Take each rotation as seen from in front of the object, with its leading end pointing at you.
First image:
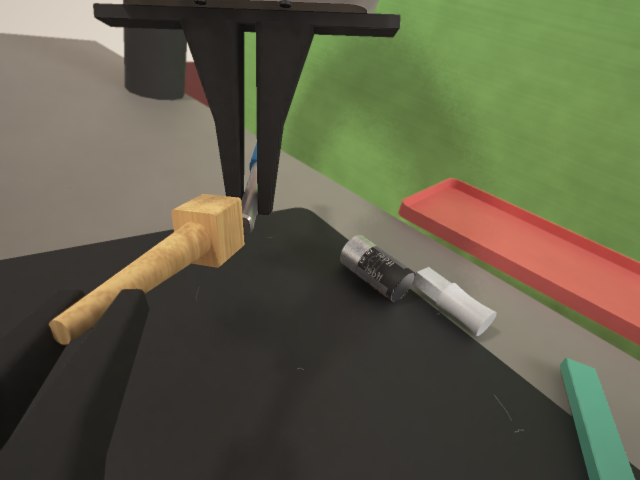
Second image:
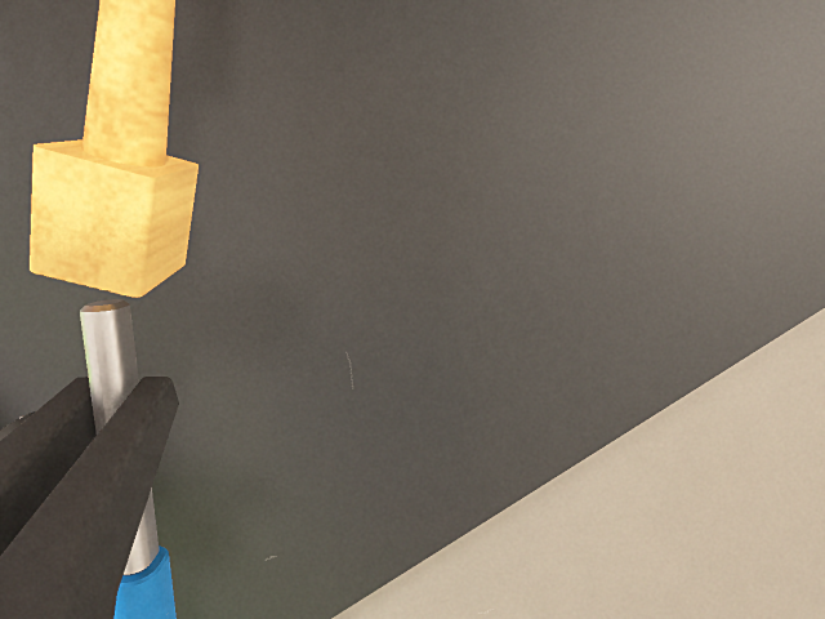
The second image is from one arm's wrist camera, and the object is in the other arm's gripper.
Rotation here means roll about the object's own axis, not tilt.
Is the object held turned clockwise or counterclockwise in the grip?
counterclockwise
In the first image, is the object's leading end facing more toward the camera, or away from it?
away
